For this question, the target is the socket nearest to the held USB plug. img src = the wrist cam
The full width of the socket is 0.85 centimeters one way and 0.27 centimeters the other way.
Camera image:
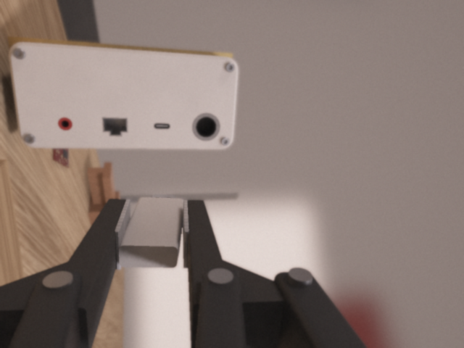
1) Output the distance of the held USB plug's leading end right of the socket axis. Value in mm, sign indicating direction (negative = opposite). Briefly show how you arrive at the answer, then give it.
Tip at [164, 197], socket at [162, 126]
Gap along the axis ≈ 89.3 mm
Pushed straight in, it lands at [156, 136]
Its miss has a component of 6.6 px left
Scale that way ≈ 1.78 px/mm
Offset = 6.6 / 1.78 = 3.7 mm
Answer: -3.7
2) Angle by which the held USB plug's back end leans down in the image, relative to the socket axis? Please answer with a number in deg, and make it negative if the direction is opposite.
0
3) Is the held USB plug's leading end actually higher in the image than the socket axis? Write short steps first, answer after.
Tip at [164, 197], socket at [162, 126]
Gap along the axis ≈ 89.3 mm
Pushed straight in, it lands at [156, 136]
Its miss has a component of 10.1 px down in the image
Scale that way ≈ 1.72 px/mm
Offset = 10.1 / 1.72 = 5.9 mm
Answer: no
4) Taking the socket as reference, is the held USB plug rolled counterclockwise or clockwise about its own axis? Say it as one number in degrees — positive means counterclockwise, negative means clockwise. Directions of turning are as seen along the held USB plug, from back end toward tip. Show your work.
Across its tip, its midline runs from [151, 197] to [176, 197]
Matched to the socket, that would run from [151, 197] to [176, 197]
So it's rolled about 0°
Answer: 0
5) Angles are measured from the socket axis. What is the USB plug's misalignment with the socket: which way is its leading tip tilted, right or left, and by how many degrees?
Right, 9 degrees
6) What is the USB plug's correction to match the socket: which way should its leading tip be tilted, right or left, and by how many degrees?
Left, 9 degrees
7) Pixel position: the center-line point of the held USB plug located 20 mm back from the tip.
[156, 225]
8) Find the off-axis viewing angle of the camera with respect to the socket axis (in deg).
12
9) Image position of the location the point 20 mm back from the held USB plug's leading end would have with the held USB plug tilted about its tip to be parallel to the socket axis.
[167, 224]
